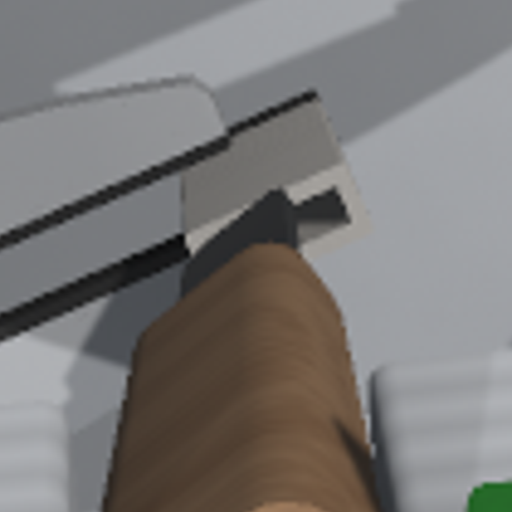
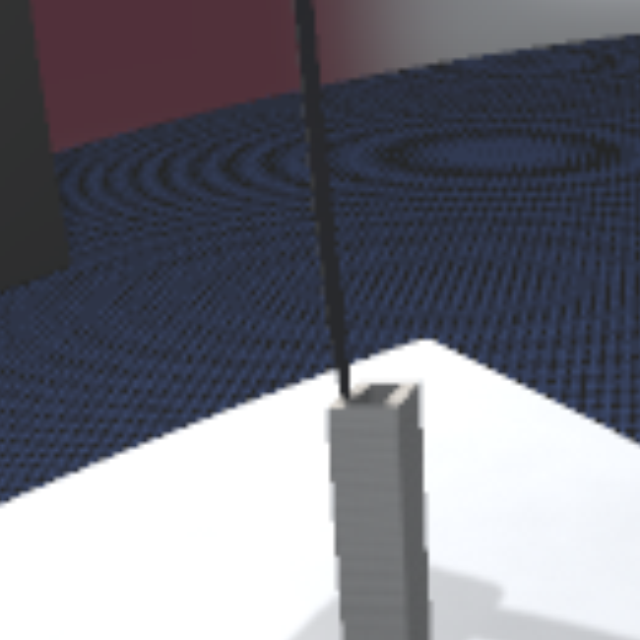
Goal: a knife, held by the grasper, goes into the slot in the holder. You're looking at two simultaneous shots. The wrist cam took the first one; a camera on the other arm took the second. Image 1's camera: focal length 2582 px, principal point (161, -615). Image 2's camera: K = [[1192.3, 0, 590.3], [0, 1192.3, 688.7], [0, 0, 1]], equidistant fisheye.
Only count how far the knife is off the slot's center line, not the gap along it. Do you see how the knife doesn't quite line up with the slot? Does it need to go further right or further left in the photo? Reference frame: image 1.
It needs to go further right.
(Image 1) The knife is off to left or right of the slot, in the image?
Left
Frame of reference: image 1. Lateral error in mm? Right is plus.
-3.8 mm
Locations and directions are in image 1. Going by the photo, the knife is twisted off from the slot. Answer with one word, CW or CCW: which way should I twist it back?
CW
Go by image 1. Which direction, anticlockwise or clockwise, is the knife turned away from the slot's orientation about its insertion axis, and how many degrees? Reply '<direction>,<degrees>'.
anticlockwise,13.6
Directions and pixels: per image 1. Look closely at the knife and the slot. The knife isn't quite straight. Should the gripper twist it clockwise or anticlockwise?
clockwise
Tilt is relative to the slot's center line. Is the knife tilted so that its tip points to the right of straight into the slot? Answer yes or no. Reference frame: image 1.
yes
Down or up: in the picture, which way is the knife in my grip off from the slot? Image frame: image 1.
up
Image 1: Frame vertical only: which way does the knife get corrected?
Toward the bottom
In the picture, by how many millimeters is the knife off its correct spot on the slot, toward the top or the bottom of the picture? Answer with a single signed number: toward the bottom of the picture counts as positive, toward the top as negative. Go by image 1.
-1.2 mm
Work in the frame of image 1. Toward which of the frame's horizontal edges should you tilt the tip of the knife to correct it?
Toward the top edge
